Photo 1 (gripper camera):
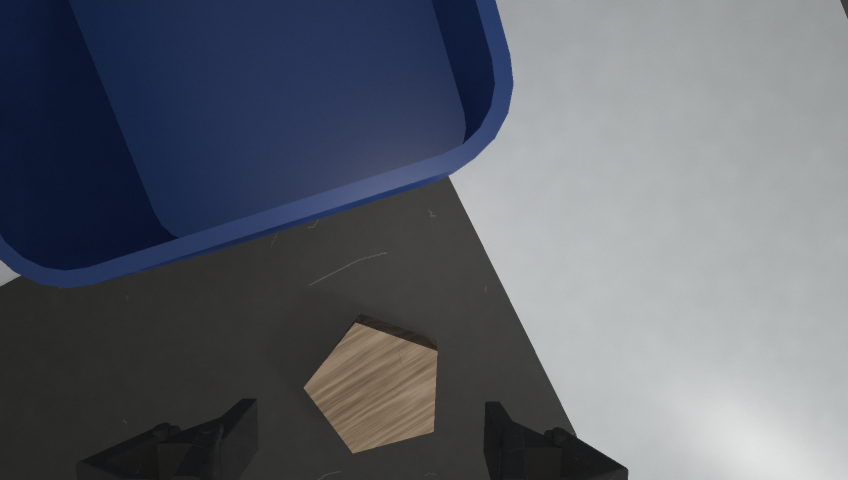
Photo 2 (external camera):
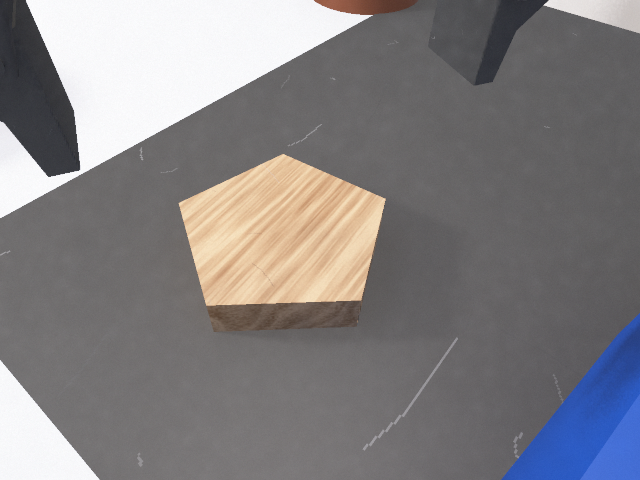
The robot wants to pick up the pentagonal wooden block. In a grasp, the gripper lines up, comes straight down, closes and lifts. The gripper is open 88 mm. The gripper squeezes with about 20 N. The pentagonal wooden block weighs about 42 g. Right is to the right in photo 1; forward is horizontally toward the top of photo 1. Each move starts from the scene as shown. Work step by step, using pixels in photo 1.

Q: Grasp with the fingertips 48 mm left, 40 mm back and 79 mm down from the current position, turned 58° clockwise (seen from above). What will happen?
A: Open fingertips: [271, 347] and [348, 463]
Their height above the table: 5 mm
Way in: clear.
The fingers overlap it by 12 mm from their tips.
They only catch its edge, so the first finger pushes it aside.
Answer: A finger catches its edge, and pushes it aside.

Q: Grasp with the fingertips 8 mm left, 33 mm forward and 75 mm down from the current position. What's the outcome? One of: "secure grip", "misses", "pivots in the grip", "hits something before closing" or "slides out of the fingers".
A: Open fingertips: [298, 290] and [449, 293]
Their height above the table: 9 mm
Way in: clear.
Between the pads: nothing. They close 5 mm to the side of it.
Answer: misses

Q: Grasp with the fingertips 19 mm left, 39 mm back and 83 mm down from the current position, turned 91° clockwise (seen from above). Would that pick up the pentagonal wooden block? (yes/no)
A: Open fingertips: [358, 465] and [360, 333]
Their height above the table: 1 mm
Way in: a finger hits the pentagonal wooden block at [374, 344].
Answer: no

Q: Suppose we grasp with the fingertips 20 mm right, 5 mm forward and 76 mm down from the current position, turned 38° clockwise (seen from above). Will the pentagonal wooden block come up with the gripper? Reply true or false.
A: Open fingertips: [364, 293] and [479, 381]
Their height above the table: 8 mm
Way in: clear.
The fingers overlap it by 9 mm from their tips.
They only catch its edge, so the first finger pushes it aside.
Answer: false

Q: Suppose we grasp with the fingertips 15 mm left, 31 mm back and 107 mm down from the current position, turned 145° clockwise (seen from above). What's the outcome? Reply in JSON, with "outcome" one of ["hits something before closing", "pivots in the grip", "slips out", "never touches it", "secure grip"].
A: Open fingertips: [319, 404] and [424, 335]
Their height above the table: -23 mm
Way in: a finger hits the pentagonal wooden block at [414, 347].
Answer: {"outcome": "hits something before closing"}
